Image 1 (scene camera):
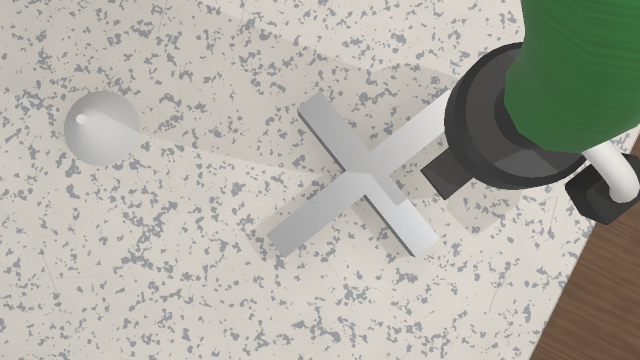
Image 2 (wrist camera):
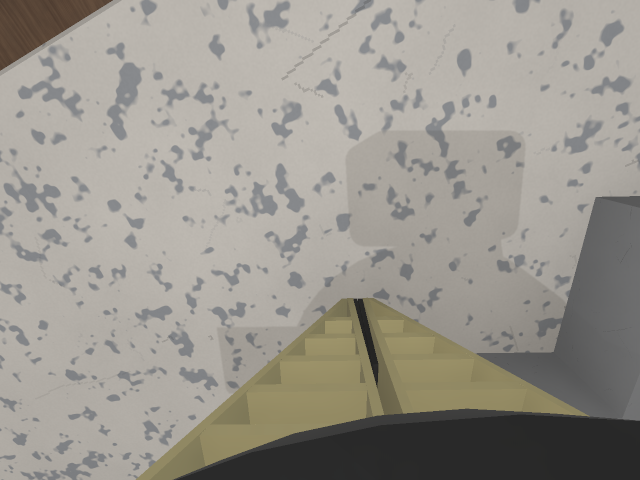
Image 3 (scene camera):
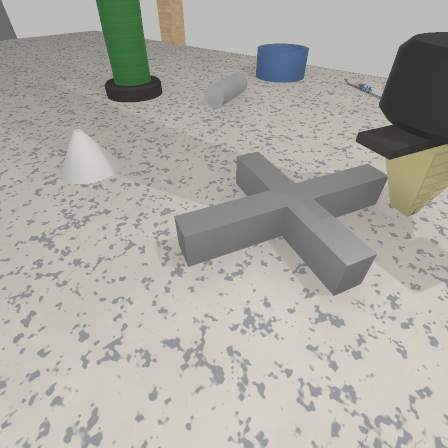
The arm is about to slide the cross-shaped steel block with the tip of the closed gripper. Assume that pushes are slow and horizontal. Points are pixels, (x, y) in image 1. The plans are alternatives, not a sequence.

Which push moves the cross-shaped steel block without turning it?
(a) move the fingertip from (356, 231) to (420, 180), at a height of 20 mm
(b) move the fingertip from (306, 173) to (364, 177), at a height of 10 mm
(b)

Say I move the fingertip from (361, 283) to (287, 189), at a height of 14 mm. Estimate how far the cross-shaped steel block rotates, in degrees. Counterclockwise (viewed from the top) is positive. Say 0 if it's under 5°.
-30

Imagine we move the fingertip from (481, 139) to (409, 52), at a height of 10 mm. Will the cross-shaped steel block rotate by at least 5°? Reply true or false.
true

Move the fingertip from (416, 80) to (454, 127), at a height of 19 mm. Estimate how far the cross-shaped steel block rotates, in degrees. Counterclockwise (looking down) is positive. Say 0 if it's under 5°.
-19

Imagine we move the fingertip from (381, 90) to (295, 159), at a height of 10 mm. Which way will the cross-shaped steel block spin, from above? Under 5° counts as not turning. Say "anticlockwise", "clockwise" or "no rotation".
anticlockwise

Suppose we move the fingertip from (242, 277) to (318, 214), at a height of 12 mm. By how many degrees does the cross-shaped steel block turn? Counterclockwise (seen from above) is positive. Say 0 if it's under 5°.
0

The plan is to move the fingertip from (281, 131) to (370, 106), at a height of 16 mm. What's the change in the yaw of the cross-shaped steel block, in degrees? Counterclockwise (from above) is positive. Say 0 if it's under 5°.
-37

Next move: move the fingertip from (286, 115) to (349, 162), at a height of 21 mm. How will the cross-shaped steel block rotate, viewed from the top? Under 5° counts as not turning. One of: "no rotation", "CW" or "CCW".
CW

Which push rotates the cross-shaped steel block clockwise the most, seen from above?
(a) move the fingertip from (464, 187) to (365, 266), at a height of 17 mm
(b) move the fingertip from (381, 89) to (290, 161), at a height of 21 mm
(a)

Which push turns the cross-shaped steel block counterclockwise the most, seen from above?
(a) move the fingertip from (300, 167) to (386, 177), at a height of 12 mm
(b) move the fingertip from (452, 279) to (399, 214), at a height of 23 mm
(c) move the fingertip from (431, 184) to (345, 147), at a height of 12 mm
(c)
